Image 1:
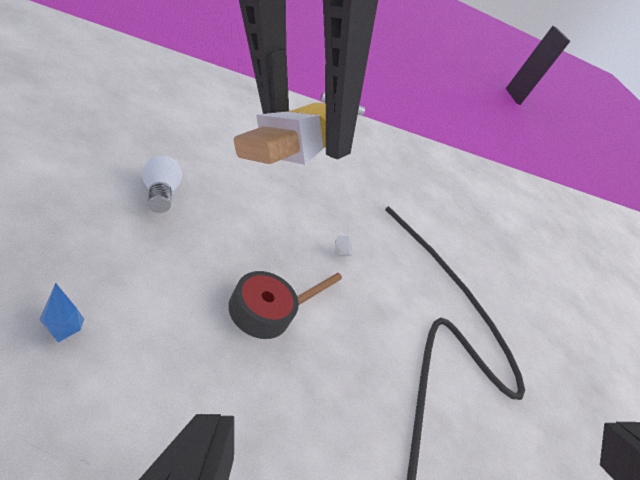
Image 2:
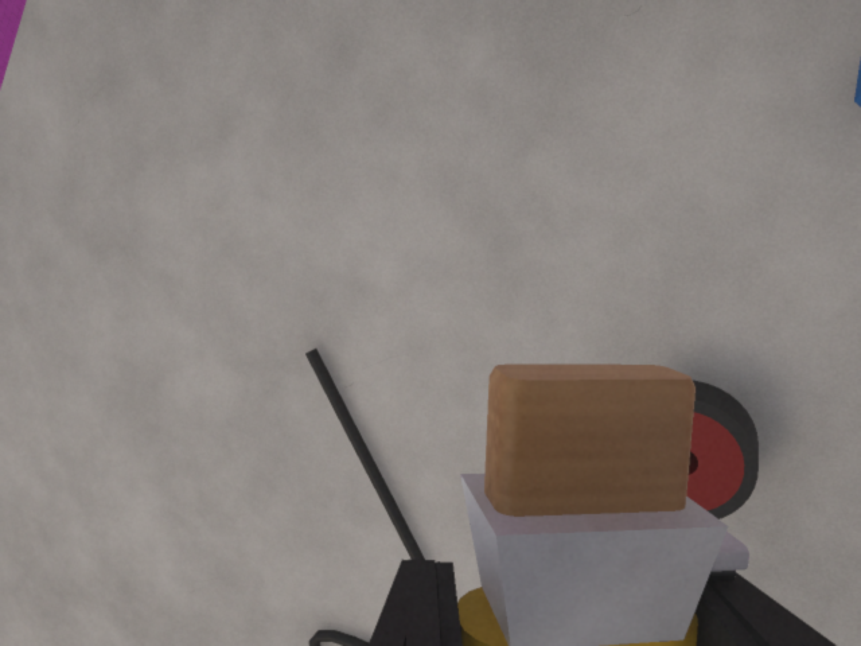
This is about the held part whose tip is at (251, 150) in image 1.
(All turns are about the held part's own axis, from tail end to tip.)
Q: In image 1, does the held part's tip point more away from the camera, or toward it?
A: Toward
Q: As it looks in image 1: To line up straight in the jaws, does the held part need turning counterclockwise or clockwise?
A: Clockwise
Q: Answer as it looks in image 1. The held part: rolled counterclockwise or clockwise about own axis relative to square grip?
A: Counterclockwise
